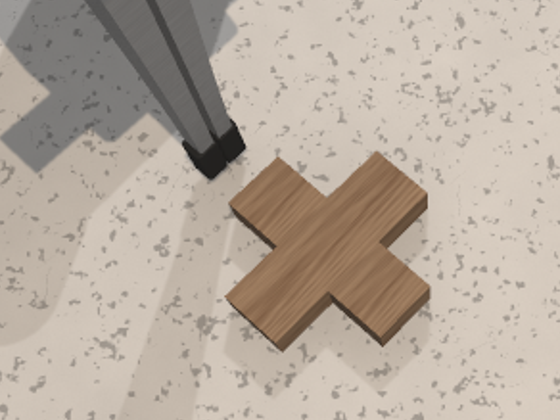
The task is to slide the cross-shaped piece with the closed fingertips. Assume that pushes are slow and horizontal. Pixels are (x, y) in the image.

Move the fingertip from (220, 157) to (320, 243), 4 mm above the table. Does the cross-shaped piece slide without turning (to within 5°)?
Yes
